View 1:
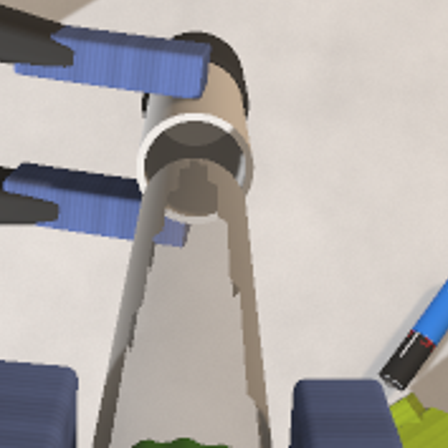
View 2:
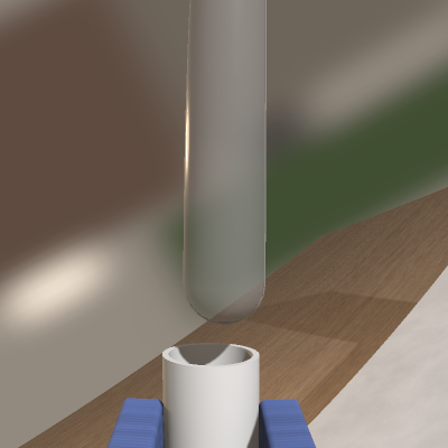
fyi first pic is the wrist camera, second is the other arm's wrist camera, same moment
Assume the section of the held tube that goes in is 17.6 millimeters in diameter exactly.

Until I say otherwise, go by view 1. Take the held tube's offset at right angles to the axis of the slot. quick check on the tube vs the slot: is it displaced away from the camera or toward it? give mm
away from the camera, 3 mm

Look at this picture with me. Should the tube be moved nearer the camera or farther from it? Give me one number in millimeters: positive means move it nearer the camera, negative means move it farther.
+3 mm

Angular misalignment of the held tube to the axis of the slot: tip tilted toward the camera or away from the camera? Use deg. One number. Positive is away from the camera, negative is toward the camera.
0
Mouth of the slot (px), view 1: (194, 169)
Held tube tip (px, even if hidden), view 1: (194, 195)
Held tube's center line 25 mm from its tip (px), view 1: (192, 239)
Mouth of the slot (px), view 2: (210, 354)
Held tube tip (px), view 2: (224, 322)
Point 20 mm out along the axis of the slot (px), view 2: (211, 263)
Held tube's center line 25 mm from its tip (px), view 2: (224, 208)
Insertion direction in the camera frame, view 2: [-0.01, 0.99, -0.13]
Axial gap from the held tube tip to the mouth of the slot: 7 mm
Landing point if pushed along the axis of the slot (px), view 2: (224, 353)
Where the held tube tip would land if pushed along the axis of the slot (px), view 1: (194, 184)

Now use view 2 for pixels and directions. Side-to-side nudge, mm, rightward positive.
-3 mm

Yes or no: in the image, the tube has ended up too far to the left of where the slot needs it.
No
